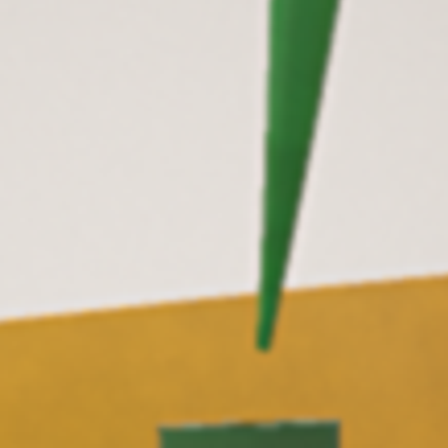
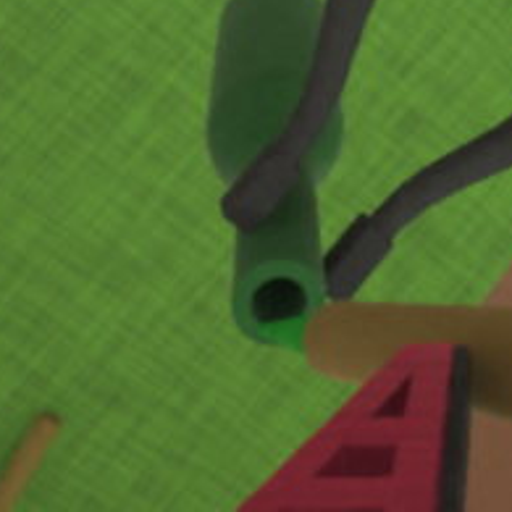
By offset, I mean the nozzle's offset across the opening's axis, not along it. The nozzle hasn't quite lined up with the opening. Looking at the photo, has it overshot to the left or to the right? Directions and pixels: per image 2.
It has overshot to the left.
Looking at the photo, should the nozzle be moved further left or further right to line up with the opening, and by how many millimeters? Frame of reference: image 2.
Further right, 2.8 mm
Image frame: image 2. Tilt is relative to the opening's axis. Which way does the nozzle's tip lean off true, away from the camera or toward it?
Away
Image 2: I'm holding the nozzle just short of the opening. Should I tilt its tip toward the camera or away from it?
Toward the camera.
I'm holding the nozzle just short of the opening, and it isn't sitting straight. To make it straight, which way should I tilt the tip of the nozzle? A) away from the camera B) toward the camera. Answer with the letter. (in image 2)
B
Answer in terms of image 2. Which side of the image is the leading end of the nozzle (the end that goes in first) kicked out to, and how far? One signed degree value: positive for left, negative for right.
13°
